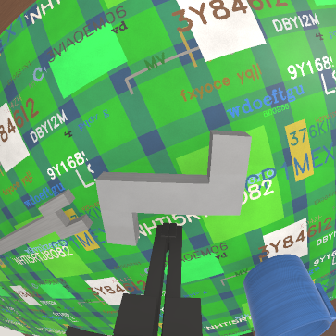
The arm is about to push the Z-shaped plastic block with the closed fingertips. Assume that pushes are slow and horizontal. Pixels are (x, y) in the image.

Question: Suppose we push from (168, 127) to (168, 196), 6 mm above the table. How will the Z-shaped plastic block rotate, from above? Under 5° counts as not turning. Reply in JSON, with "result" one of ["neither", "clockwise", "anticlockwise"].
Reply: {"result": "neither"}

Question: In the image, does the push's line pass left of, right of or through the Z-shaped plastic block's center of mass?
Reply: Through it

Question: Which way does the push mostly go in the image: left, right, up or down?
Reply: down
